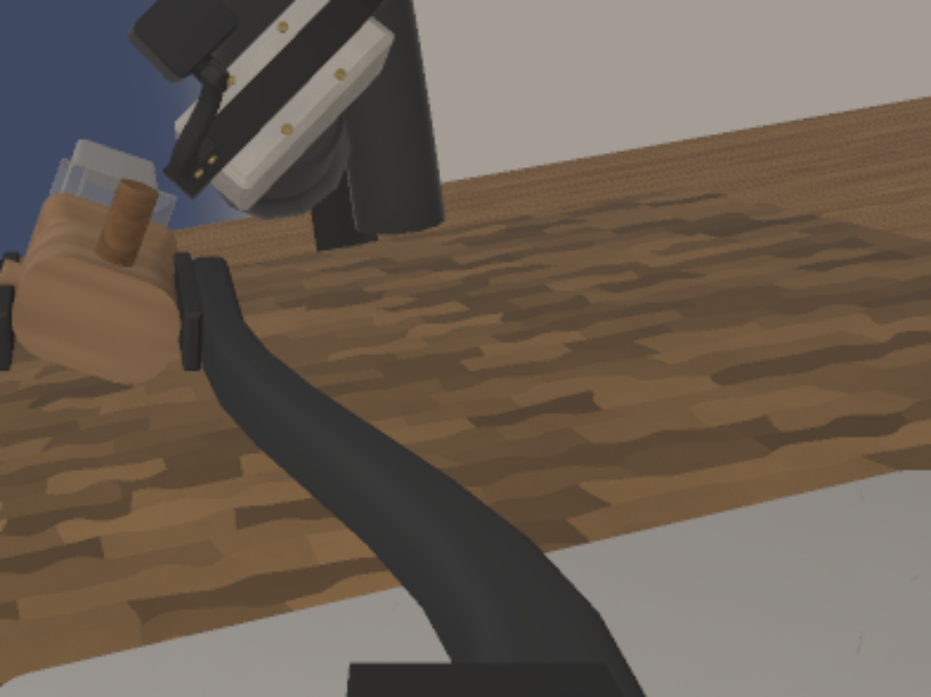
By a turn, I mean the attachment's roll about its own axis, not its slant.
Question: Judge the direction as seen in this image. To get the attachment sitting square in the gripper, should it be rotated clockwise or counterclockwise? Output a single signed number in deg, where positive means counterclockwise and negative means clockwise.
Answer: 19
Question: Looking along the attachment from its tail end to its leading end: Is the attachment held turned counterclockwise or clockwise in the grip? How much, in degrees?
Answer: 19° clockwise
